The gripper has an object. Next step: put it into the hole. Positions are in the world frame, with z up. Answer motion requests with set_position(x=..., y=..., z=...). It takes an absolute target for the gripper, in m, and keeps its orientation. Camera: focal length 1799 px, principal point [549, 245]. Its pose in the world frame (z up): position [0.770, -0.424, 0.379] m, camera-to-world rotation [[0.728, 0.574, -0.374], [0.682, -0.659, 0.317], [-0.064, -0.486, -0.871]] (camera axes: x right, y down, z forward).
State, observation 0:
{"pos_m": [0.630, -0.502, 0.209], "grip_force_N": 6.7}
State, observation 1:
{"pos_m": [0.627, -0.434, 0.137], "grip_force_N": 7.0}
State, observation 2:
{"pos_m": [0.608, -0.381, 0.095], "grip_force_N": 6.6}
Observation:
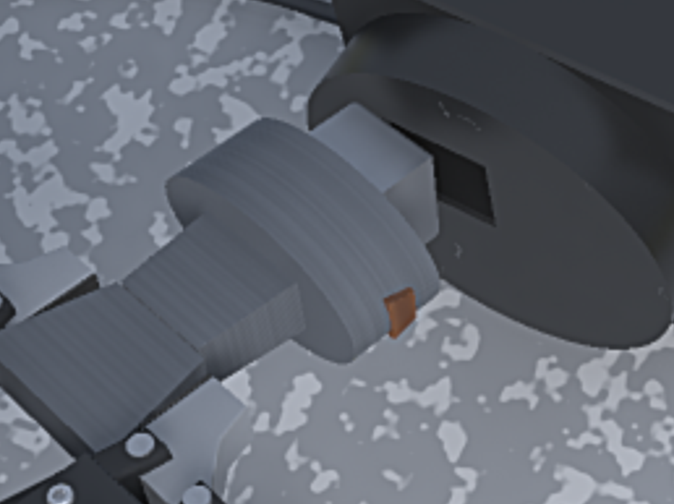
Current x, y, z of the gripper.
[0.608, -0.381, 0.095]
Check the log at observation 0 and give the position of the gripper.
[0.630, -0.502, 0.209]
